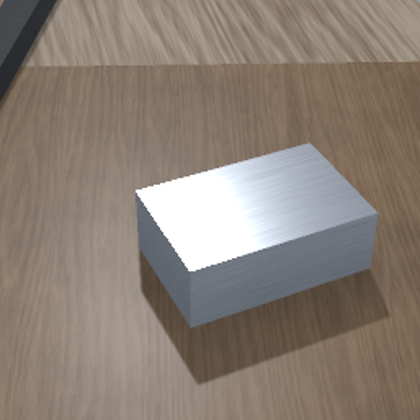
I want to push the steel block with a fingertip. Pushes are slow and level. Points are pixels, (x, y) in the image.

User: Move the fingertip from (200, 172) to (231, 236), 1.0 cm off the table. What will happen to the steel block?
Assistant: It slides, and turns counterclockwise by about 35° (seen from above).
